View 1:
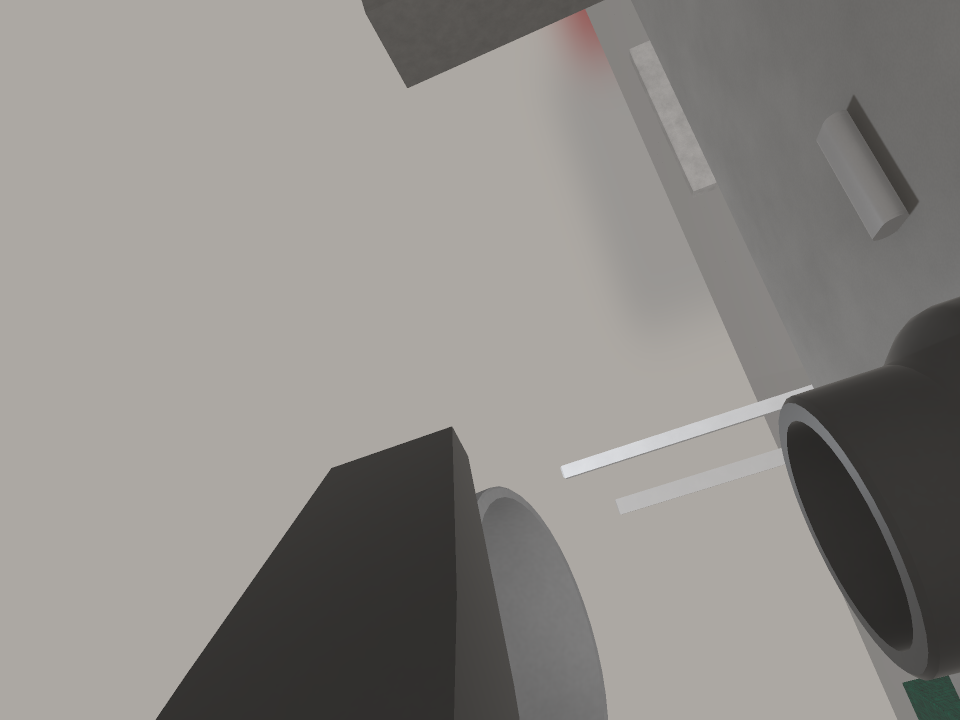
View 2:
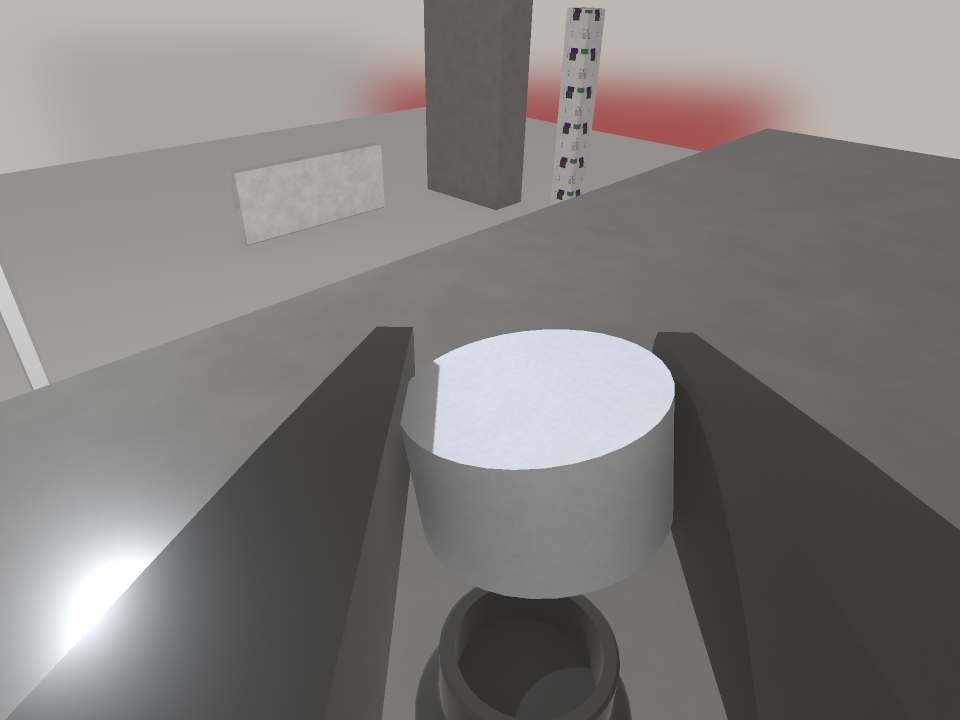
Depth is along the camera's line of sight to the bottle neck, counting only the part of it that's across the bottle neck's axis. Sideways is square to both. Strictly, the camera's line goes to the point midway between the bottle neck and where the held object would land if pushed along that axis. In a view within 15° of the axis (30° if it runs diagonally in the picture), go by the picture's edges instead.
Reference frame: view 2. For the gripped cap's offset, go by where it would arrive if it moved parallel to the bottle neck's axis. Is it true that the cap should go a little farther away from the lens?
Yes
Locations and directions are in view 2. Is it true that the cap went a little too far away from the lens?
No
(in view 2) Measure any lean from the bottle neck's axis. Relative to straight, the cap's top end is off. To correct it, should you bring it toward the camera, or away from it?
toward
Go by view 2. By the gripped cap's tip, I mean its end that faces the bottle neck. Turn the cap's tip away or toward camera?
away
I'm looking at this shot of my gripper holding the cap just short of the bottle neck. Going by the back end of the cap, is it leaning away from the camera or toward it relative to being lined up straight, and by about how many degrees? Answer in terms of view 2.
Away from the camera, 4°
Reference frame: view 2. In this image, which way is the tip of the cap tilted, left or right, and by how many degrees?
Right, 10 degrees
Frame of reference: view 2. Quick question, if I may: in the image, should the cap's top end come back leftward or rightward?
It should come back 10° rightward.
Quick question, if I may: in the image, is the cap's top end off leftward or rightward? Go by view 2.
It is off 10° leftward.
